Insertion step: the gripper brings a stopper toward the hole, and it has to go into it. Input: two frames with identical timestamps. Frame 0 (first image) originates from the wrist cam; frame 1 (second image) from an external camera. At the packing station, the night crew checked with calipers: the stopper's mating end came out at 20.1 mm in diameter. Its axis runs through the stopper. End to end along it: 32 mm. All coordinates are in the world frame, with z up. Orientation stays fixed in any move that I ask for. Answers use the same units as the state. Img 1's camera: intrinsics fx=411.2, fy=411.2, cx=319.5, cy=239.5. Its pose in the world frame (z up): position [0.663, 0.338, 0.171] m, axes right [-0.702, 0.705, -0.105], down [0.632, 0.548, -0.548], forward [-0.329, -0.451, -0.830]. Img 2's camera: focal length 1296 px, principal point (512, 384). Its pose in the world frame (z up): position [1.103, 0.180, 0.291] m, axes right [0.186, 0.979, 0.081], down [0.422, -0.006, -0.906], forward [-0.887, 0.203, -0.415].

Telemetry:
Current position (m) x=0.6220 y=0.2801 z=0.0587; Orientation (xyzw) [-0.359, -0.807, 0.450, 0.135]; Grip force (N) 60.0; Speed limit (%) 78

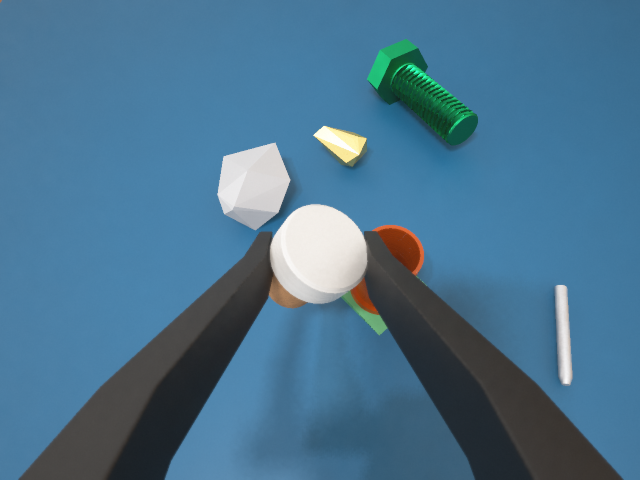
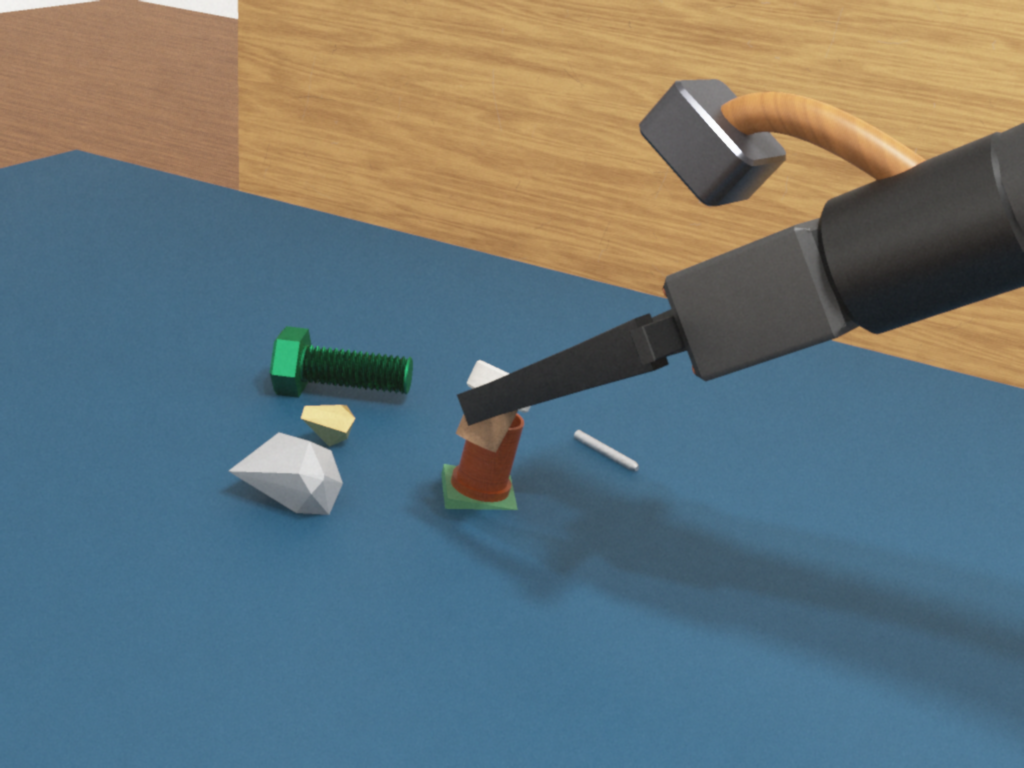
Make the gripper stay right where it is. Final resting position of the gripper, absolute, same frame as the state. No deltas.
x=0.6220 y=0.2801 z=0.0587
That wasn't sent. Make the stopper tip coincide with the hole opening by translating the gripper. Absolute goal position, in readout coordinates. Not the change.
x=0.5859 y=0.2968 z=0.0524
